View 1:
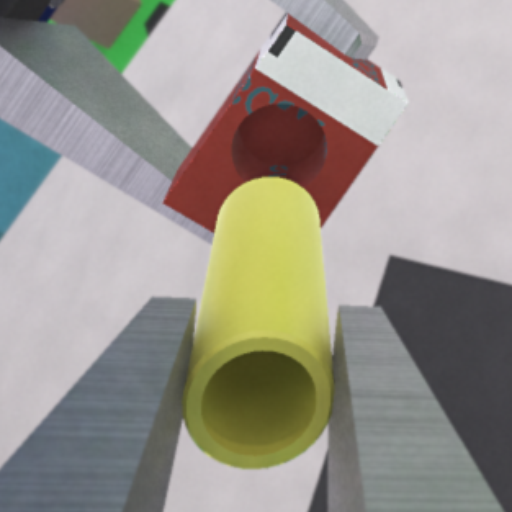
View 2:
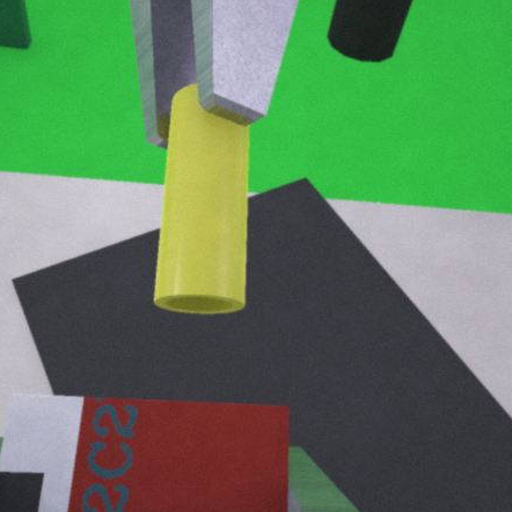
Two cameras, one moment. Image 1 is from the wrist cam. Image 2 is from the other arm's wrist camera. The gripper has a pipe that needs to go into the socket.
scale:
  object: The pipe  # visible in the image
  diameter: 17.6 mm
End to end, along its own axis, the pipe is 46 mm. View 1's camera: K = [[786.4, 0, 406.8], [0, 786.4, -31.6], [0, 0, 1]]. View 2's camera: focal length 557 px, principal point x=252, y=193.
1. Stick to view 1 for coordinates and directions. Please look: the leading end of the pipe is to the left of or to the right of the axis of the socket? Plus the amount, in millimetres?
left, 0.3 mm
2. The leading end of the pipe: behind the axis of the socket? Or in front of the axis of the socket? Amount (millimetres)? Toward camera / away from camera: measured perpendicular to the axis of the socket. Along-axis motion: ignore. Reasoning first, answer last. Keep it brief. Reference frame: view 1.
View 1: leading end at x=268, y=225, socket at x=279, y=149
View 2: leading end at x=199, y=304, socket at x=156, y=401
Let g be the gap along the axis, d the offset away from view 1's camera, and s the offset to the right in view 1
s ≈ -0.3 mm
In view 1 it looks 12.9 mm out along the axis: 0.34 g + 0.94 d = 12.9
In view 2 it looks 18.0 mm out along the axis: 1.0 g - 0.01 d - 0.01 s = 18.0
Solving: g = 18.1 mm, d = 7.2 mm
Answer: behind, 7.2 mm
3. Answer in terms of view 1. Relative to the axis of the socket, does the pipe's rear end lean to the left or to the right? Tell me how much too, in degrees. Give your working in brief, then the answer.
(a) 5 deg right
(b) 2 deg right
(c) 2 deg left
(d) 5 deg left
Leading end at x=268, y=225
30 mm back along its center line: x=263, y=324
If it were straight, that would be at x=256, y=324
The difference has a component of 7.3 px to the right
At about 7.44 px/mm, that's 7.3 / 7.44 = 1.0 mm
Its rear end leans asin(1.0 / 30) = 2° that way, so its leading end points to the left
Answer: b
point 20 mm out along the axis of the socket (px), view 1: x=274, y=190
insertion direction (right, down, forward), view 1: [-0.12, -0.12, 0.99]
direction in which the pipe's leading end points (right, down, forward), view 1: [-0.15, -0.13, 0.98]
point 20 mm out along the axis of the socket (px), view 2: x=167, y=289
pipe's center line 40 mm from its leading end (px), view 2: x=209, y=126
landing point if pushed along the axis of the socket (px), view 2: x=192, y=403
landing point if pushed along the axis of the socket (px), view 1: x=273, y=184
